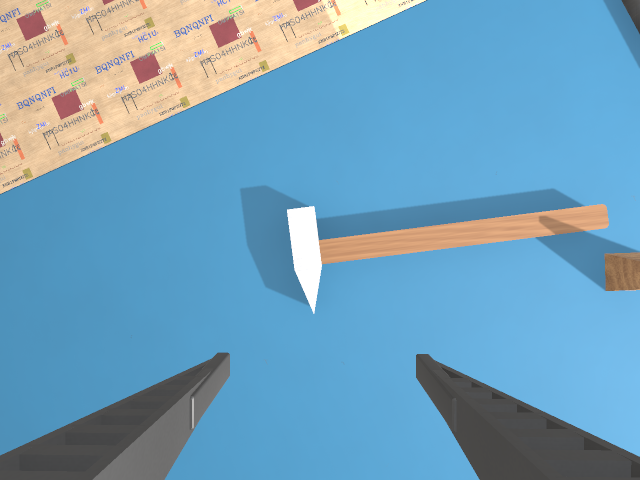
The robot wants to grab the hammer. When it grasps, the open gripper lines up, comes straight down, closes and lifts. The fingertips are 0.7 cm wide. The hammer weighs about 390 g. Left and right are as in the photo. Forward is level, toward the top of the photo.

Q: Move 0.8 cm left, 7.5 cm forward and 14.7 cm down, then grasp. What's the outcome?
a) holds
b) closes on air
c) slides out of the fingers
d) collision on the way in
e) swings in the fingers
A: a
